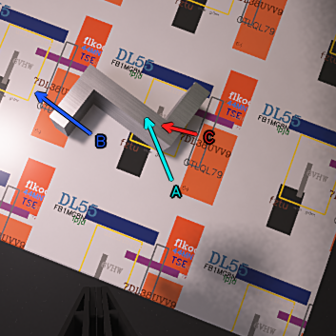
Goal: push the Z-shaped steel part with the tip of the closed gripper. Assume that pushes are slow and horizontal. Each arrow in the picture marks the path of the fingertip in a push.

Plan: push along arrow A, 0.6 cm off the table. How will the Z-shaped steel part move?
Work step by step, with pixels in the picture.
The push goes from (171, 179) to (146, 119).
In the picture, it goes mostly up.
The center of mass is at (127, 111). Projected to the push's height, it's at (125, 115).
The push's line passes right of the center of mass.
Pushing up, right of the center of mass, turns it counterclockwise.
Answer: It slides, and turns counterclockwise by about 15° (seen from above).
